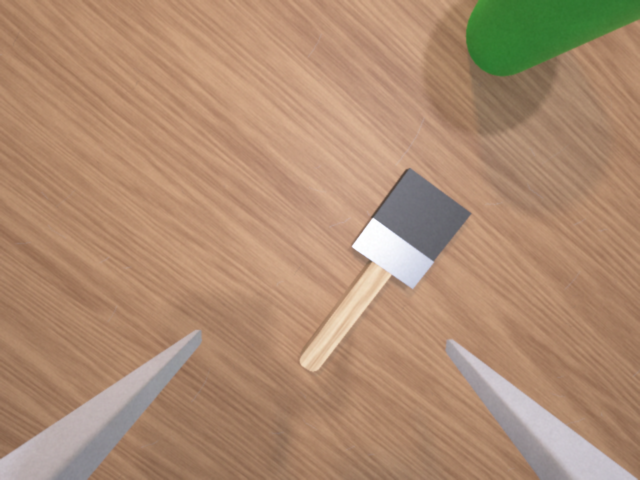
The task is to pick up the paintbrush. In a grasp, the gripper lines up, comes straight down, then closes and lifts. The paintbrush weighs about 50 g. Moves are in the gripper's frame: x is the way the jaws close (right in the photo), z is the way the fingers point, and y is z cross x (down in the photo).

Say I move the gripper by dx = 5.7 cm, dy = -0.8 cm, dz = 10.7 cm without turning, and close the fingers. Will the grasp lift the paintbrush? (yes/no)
yes

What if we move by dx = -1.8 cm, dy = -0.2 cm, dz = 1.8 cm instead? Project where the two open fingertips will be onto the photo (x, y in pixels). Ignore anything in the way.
(181, 311) and (391, 319)

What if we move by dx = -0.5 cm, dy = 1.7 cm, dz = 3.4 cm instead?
(221, 332) and (405, 339)

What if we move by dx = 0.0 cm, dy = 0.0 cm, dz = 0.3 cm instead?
(204, 332) and (443, 341)

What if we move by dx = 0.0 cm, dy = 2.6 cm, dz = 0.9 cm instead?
(213, 379) and (431, 388)
